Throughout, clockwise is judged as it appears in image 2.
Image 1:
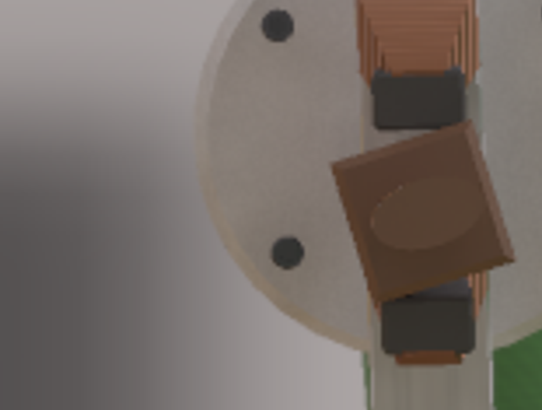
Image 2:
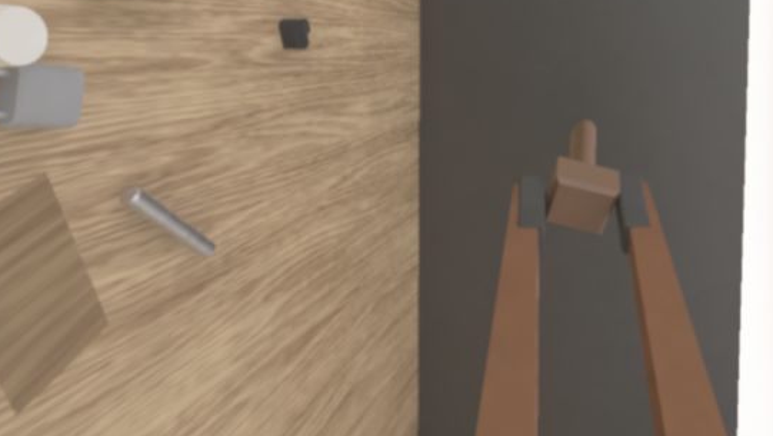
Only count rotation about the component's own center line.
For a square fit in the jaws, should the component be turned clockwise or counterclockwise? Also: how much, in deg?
counterclockwise, 15°
